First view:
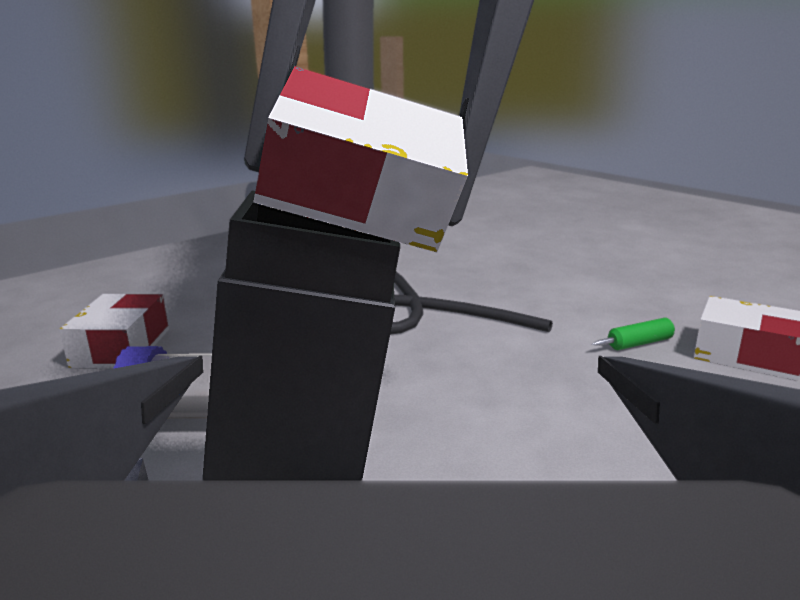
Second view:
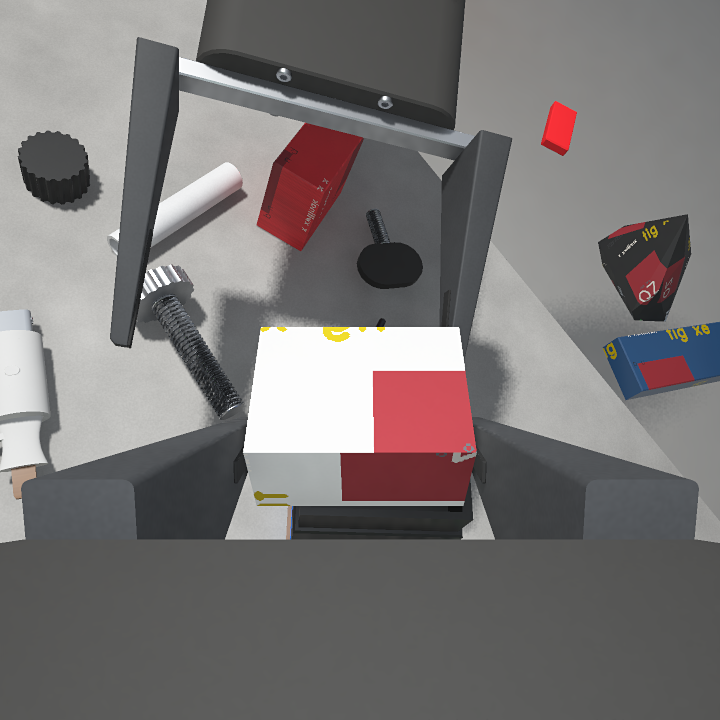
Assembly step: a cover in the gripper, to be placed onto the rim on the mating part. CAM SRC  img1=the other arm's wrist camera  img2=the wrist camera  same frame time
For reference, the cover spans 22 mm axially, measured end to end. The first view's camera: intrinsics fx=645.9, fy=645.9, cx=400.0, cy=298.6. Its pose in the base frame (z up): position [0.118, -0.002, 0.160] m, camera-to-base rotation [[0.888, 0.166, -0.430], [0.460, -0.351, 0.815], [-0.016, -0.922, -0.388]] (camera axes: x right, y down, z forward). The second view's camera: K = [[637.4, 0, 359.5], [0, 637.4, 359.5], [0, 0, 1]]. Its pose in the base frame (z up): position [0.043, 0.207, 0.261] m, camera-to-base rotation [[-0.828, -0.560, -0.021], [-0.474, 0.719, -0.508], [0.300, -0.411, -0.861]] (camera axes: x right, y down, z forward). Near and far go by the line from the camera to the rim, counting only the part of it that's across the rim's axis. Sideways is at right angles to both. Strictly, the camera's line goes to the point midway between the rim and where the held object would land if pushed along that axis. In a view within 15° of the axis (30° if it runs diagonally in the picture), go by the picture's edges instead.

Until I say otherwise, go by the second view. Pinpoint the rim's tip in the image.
[387, 456]
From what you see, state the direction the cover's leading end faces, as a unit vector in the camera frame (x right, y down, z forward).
[0.00, 0.66, 0.75]
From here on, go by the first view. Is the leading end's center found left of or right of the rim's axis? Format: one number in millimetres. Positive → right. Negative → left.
+7.8
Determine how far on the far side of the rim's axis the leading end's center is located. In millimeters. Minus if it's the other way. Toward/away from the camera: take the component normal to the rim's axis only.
-1.0
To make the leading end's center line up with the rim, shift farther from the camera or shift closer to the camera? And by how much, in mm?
1.0 mm farther
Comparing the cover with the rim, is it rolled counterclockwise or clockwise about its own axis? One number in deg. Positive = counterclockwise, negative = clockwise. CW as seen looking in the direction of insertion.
-1
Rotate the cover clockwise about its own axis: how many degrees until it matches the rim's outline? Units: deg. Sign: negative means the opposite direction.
-1
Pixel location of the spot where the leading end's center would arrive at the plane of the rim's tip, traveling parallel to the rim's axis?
[349, 222]
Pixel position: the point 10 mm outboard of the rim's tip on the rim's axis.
[325, 180]
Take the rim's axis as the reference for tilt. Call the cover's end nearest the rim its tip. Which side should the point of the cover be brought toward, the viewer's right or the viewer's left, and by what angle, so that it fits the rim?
The viewer's right, 6°
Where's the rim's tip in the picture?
[321, 216]
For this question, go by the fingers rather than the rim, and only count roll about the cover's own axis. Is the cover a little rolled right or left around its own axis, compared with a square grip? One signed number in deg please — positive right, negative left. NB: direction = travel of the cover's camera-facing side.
0
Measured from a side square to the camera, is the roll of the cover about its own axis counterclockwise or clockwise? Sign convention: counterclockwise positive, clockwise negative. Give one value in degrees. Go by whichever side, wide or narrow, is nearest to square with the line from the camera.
+2
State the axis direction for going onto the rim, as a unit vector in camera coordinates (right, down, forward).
[-0.18, 0.91, 0.38]
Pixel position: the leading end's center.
[353, 194]
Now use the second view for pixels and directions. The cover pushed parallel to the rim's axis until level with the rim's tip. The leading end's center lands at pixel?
[356, 451]
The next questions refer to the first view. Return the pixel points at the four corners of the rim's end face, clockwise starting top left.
[251, 190], [396, 214], [400, 246], [229, 219]
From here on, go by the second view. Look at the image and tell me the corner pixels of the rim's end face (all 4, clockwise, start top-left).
[305, 395], [465, 403], [473, 520], [299, 514]
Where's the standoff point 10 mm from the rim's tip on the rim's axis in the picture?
[393, 443]
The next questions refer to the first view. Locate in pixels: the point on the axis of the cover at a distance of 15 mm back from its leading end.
[368, 144]
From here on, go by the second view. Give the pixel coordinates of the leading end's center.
[360, 442]
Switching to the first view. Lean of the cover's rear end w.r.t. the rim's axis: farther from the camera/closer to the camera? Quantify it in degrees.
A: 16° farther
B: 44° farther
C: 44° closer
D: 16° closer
D
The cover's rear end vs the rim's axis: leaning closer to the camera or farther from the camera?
closer
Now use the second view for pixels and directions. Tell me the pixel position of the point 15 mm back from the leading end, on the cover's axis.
[360, 405]
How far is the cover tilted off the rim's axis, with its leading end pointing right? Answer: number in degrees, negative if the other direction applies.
+12
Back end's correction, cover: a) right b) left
a
